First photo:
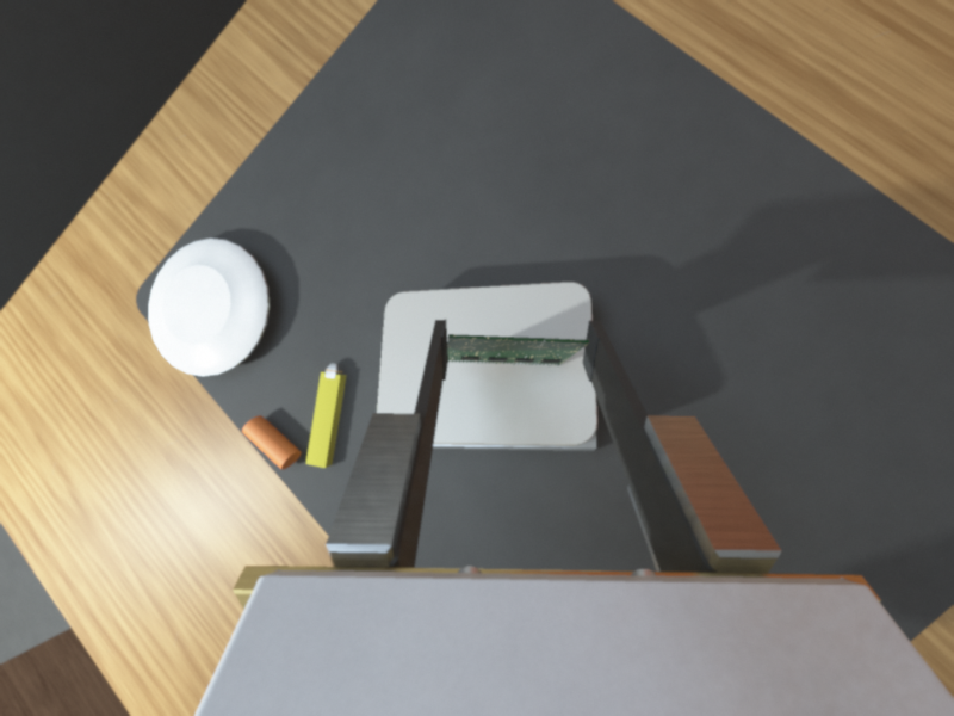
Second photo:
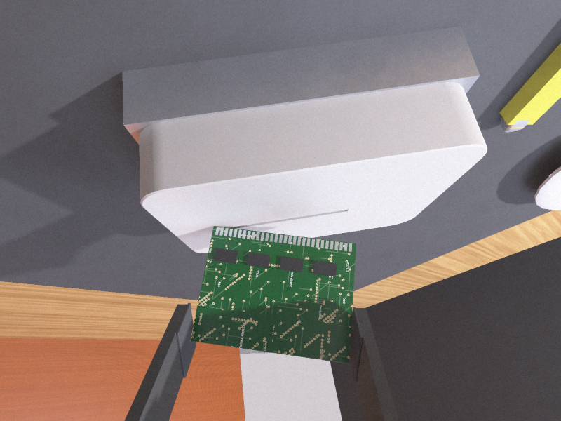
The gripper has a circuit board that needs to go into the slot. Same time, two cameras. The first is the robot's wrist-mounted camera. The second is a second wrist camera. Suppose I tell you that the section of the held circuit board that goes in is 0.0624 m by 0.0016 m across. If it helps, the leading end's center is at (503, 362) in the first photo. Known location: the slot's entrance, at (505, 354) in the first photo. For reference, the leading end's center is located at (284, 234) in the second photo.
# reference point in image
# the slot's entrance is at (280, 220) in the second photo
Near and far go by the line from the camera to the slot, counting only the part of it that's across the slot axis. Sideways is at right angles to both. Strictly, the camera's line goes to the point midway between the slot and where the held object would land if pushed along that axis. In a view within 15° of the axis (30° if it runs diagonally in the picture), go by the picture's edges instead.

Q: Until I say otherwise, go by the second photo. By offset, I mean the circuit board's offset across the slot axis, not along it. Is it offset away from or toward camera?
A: Toward
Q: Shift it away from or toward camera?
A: Away
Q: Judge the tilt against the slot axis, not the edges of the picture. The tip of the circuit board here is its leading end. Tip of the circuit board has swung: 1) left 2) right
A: 2
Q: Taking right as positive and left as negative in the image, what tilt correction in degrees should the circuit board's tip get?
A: -16.4°
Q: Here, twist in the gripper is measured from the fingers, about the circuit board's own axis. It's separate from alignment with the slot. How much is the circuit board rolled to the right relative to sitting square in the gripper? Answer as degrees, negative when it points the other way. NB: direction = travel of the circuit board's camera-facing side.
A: 0.0
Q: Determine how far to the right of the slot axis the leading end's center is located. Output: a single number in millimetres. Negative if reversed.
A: 0.5
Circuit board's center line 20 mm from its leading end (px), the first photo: (509, 353)
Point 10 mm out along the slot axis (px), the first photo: (503, 349)
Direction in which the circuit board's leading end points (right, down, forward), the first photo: [-0.10, 0.24, 0.97]
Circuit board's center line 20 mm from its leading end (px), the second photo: (278, 280)
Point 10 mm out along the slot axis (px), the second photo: (284, 241)
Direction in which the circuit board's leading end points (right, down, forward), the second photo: [0.13, -0.93, 0.33]
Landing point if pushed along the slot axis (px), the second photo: (281, 215)
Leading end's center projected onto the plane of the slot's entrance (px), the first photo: (505, 366)
